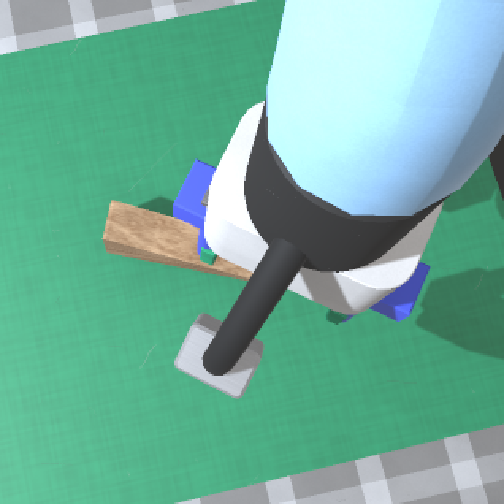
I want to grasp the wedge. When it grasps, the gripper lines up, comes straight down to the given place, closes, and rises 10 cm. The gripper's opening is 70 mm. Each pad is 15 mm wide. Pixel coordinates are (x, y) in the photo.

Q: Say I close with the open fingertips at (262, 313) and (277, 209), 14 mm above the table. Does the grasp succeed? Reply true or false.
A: false
